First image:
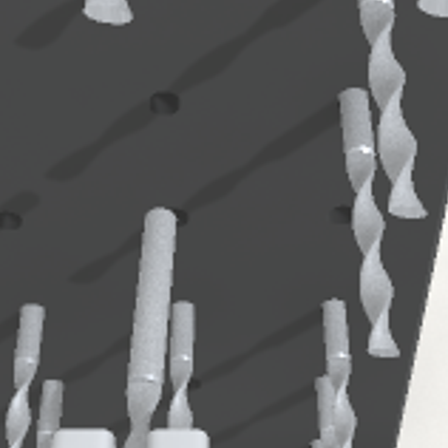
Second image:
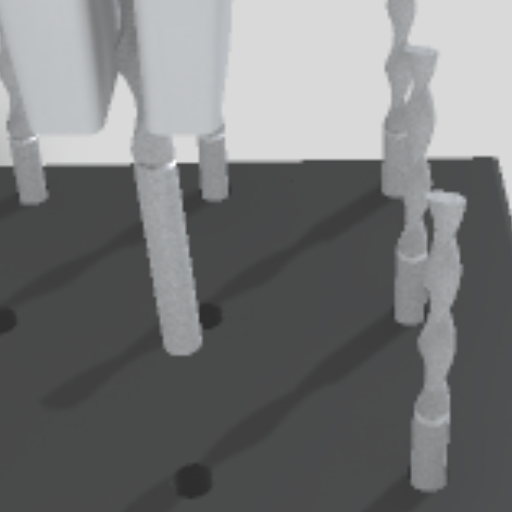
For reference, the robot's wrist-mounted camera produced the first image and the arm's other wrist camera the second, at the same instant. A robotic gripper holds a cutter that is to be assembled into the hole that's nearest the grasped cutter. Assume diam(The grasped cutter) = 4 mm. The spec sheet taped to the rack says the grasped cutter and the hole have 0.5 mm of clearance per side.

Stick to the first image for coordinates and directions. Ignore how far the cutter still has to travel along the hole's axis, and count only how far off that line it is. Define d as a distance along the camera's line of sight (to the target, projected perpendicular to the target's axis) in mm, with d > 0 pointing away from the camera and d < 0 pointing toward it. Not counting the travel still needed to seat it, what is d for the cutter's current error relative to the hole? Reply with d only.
-1.0
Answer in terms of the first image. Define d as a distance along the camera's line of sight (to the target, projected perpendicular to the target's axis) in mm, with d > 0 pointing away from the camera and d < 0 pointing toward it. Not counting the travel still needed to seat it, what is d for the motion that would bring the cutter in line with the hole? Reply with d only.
1.0
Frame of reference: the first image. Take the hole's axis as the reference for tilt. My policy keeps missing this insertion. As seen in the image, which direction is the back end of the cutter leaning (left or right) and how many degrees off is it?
Left, 2.5 degrees
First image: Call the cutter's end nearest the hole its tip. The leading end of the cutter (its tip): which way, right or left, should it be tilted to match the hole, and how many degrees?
Left, 2.5°
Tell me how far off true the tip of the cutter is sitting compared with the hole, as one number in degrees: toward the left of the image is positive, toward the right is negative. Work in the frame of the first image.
-2.5°
